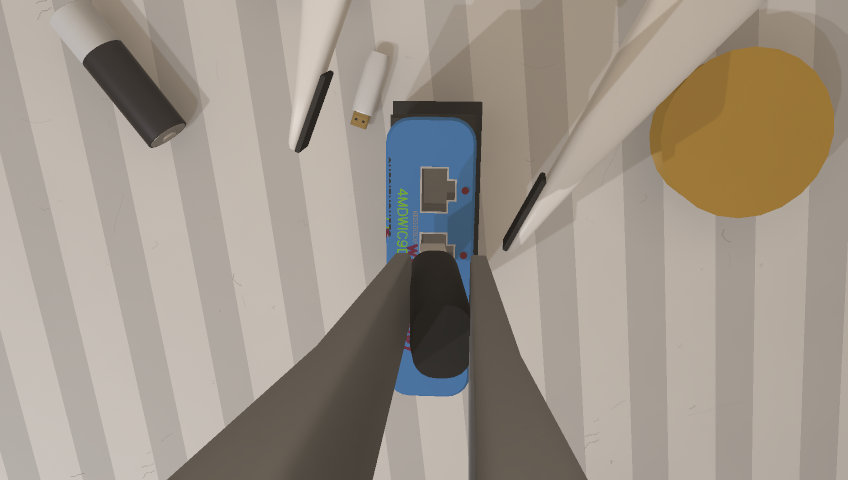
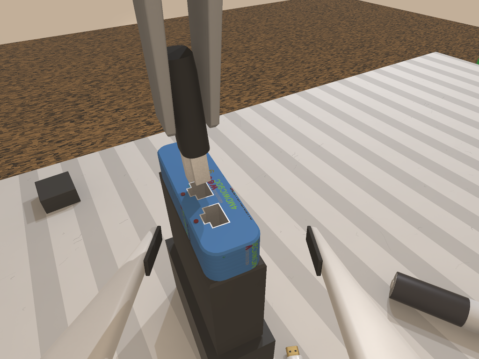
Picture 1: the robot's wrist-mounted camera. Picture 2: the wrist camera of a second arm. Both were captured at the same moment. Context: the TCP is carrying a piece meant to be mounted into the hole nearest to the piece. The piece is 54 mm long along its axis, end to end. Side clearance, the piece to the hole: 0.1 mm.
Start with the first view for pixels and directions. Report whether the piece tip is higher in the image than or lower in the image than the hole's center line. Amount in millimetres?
1.0 mm lower
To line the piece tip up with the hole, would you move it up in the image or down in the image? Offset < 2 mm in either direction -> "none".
none
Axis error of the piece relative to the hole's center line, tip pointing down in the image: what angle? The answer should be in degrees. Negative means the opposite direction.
0
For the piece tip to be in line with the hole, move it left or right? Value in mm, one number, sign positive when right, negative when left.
0.2
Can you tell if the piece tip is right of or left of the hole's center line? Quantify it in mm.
0.2 mm left
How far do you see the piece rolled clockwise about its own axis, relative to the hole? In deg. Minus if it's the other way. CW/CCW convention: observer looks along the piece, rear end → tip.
0
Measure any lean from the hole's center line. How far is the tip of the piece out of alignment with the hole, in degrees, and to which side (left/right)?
4 degrees, left
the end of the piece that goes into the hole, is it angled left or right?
left
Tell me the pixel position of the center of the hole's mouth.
(433, 254)
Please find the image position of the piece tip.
(431, 264)
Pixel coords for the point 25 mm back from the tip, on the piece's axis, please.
(435, 292)
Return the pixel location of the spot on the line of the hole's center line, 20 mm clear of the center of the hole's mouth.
(431, 274)
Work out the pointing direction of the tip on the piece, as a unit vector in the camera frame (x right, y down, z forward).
[-0.02, -0.22, 0.98]
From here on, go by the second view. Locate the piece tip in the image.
(199, 176)
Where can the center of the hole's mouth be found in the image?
(201, 189)
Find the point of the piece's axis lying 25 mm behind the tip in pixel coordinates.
(189, 127)
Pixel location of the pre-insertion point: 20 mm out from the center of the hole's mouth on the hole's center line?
(196, 152)
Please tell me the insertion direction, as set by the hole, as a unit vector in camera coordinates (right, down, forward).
[0.02, 0.78, 0.63]
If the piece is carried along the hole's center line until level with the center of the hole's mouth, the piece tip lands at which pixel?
(200, 187)
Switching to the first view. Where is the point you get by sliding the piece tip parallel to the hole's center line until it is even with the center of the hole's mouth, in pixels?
(432, 258)
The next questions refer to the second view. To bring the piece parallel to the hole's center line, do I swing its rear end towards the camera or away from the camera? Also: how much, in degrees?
1° away
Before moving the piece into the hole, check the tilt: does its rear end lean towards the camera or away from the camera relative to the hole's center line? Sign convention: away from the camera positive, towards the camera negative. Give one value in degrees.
-1
